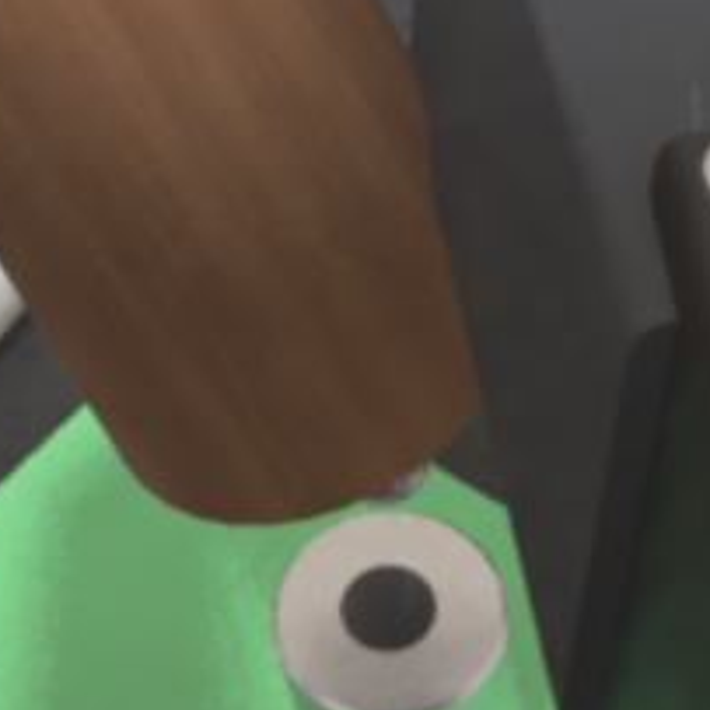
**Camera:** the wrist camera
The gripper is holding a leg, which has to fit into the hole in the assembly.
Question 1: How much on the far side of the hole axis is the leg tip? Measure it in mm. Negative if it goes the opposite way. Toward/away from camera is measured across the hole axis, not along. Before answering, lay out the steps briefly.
Tip at (390, 467), hole at (388, 607)
Gap along the axis ≈ 11.9 mm
Pushed straight in, it lands at (417, 590)
Its miss has a component of 11.1 px away from the camera
Scale that way ≈ 13.53 px/mm
Offset = 11.1 / 13.53 = 0.8 mm
=> +0.8
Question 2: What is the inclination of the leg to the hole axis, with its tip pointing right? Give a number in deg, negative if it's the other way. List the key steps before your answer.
Tip at (390, 467)
30 mm back along its center line: (191, 131)
If it were straight, that would be at (311, 102)
The difference has a component of 124.4 px left
At about 17.63 px/mm, that's 124.4 / 17.63 = 7.1 mm
Its tail end leans asin(7.1 / 30) = 14° that way, so its tip points right
=> +14
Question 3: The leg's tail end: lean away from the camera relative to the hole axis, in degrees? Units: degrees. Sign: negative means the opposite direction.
+1
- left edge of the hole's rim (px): (340, 616)
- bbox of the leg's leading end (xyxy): [348, 428, 433, 508]
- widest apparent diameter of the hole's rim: 98 px
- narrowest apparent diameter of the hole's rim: 87 px
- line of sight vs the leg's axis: 43 degrees
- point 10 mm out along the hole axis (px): (364, 504)
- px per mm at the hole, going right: 15.2
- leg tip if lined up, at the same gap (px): (360, 484)
